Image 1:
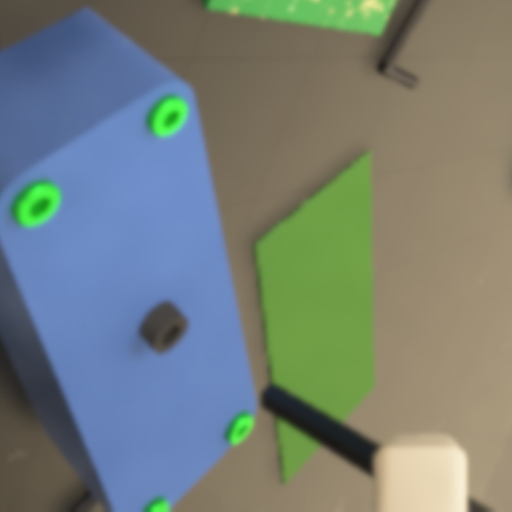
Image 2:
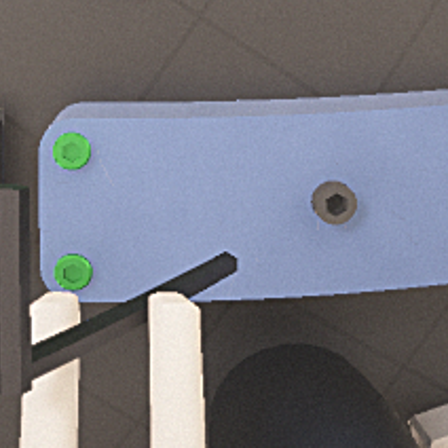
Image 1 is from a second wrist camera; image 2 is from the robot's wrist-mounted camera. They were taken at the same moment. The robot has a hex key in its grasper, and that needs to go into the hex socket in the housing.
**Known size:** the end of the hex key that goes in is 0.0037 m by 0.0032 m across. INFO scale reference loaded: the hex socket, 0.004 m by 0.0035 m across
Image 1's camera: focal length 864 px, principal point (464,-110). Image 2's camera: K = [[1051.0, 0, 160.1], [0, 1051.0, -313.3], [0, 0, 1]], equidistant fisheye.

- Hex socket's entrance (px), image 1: (171,335)
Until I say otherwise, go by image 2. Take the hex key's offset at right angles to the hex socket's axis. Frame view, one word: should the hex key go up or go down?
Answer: up
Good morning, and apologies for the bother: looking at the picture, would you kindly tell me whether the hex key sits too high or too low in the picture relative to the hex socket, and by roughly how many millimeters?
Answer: Too low, by 2 mm
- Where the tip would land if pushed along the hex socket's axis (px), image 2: (211,219)
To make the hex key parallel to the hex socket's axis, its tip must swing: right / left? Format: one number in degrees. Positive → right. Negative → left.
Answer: -27
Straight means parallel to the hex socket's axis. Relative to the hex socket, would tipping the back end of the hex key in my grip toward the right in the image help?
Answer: Yes
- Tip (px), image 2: (226,263)
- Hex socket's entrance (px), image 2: (336,204)
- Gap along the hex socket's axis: 30 mm
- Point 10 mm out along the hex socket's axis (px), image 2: (348,216)
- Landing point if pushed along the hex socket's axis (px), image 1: (142,268)
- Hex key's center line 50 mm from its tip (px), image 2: (20,367)
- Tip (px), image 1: (269,395)
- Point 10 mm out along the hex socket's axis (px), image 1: (207,372)
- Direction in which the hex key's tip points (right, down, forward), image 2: [0.43, 0.28, 0.86]
